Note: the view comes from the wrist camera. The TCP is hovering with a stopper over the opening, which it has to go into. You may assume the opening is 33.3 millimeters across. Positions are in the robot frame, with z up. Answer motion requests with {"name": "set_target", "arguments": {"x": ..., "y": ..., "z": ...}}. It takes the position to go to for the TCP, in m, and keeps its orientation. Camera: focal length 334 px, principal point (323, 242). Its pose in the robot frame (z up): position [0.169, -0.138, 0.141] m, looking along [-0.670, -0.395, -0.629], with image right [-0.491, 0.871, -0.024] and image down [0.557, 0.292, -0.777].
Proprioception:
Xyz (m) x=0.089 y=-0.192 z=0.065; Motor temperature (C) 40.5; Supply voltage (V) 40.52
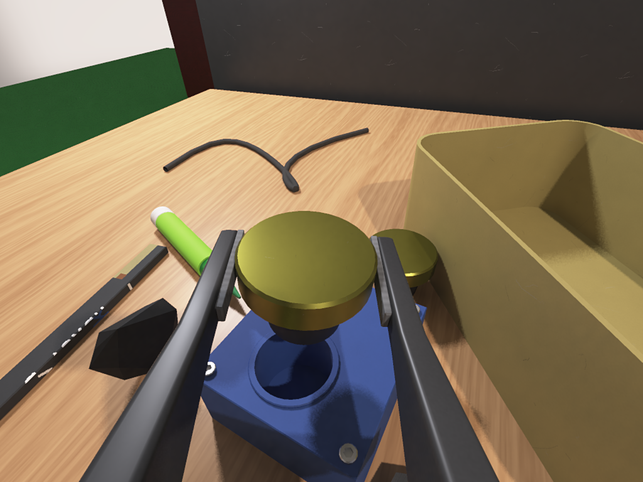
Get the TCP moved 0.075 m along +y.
{"name": "set_target", "arguments": {"x": 0.089, "y": -0.117, "z": 0.065}}

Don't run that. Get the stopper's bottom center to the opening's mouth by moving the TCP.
{"name": "set_target", "arguments": {"x": 0.095, "y": -0.195, "z": 0.038}}
